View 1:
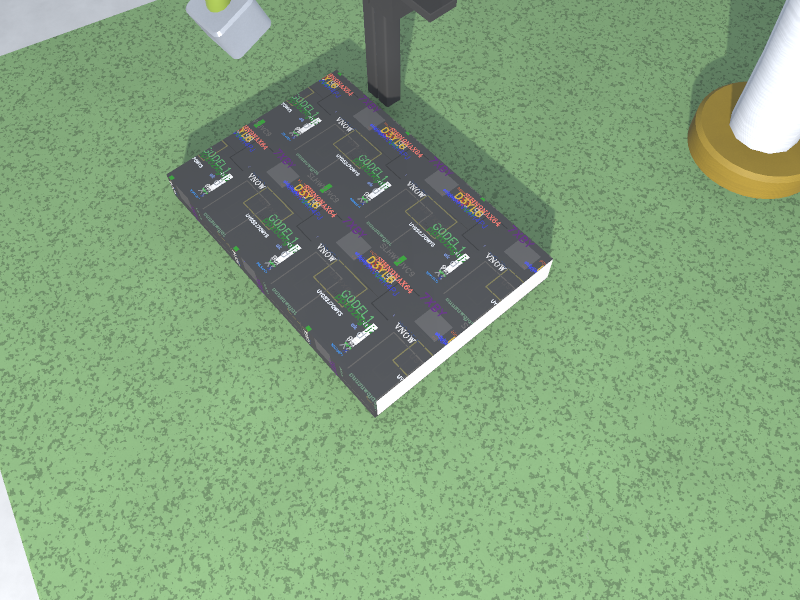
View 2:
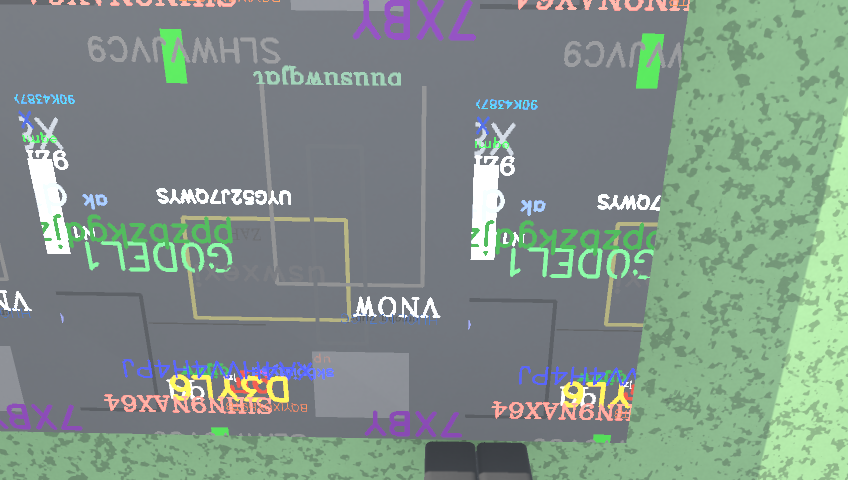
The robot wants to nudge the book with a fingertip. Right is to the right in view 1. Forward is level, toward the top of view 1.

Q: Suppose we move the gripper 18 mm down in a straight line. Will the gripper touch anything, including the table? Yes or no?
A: Yes
